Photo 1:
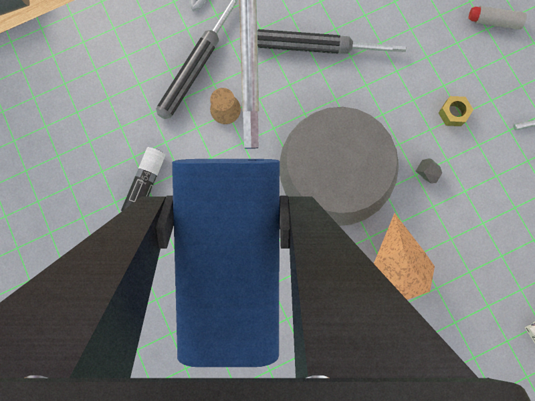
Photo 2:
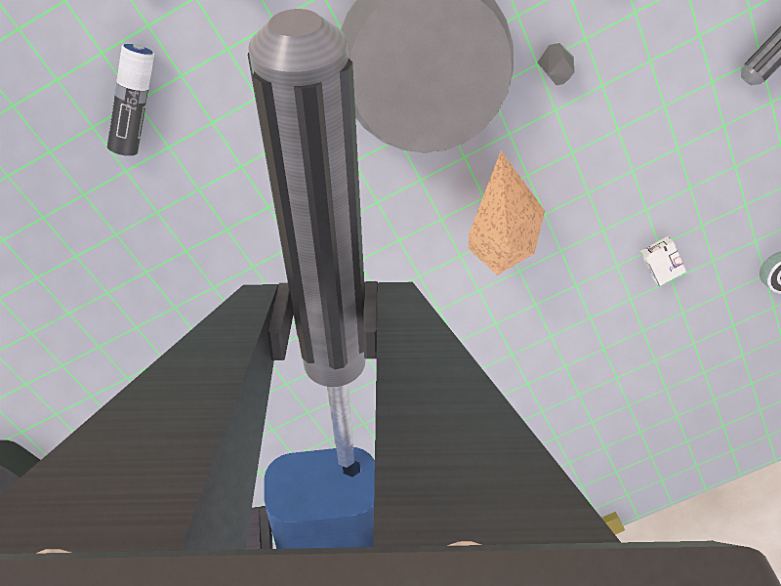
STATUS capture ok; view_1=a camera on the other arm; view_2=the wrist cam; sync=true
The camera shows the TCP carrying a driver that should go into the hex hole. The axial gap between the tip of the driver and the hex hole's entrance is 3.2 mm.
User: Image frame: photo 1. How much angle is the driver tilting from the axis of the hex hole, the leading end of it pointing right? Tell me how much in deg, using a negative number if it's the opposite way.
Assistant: 1.2
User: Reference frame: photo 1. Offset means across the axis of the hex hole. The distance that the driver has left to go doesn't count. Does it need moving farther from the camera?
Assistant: No.
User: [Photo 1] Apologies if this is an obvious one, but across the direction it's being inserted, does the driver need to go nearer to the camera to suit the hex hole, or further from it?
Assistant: nearer
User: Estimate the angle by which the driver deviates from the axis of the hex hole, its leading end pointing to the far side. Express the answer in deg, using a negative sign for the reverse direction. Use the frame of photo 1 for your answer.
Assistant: 1.6
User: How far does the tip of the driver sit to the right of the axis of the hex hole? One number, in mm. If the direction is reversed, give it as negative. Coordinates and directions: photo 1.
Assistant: -1
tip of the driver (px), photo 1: [251, 148]
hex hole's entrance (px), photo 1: [255, 160]
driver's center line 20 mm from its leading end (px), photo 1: [249, 73]
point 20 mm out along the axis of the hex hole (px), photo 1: [255, 85]
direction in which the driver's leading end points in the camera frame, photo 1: [0.02, 0.99, 0.17]
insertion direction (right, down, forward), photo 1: [0.00, 0.99, 0.14]
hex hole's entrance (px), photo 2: [351, 468]
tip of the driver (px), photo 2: [346, 459]
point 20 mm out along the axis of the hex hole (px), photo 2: [348, 425]
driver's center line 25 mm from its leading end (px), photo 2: [340, 406]
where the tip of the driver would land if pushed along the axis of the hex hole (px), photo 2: [346, 466]
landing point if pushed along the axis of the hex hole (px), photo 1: [251, 159]
